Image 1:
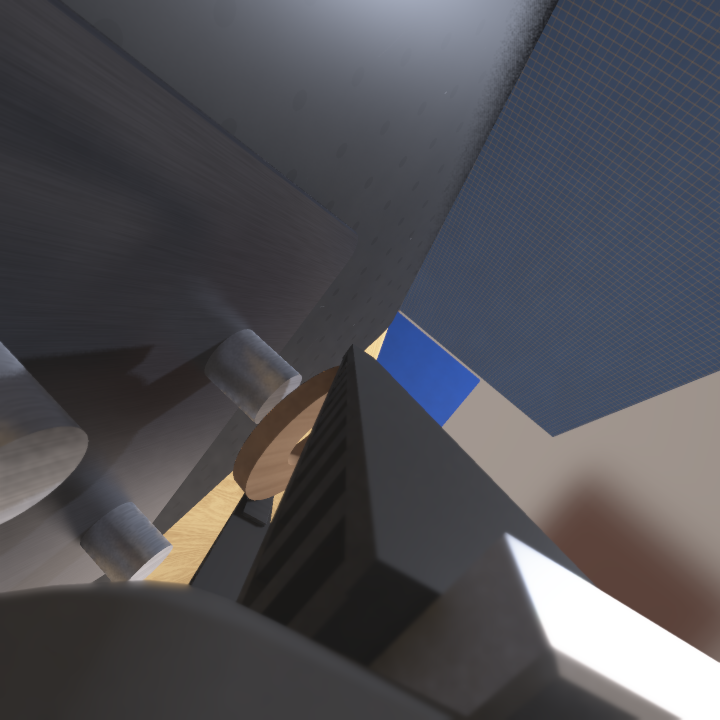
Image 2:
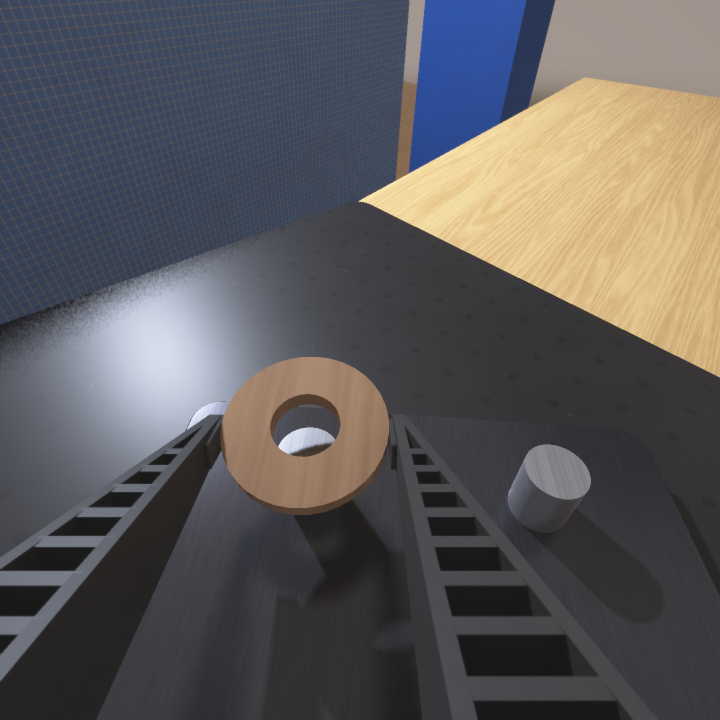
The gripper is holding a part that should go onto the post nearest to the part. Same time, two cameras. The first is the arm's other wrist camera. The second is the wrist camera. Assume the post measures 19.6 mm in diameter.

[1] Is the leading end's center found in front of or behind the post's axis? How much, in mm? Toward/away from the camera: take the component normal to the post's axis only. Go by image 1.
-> 0.5 mm in front
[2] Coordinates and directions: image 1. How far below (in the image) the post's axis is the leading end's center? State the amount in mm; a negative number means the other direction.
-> +0.9
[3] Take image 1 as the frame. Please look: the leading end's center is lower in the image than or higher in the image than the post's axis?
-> lower
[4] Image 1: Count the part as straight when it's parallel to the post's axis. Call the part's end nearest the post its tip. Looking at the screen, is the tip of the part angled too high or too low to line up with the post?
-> Too high
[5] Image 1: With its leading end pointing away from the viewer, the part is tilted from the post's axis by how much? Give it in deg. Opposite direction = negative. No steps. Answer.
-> +10
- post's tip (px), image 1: (278, 399)
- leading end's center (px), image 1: (302, 425)
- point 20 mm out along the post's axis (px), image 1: (327, 444)
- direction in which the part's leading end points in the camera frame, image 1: [-0.68, -0.64, 0.35]
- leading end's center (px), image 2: (307, 433)
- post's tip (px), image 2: (307, 452)
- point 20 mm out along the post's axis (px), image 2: (303, 411)
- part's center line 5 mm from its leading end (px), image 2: (305, 425)
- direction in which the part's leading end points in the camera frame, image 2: [0.00, 0.59, 0.81]
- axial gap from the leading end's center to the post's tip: 10.8 mm
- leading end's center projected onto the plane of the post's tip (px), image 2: (309, 454)
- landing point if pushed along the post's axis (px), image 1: (276, 401)
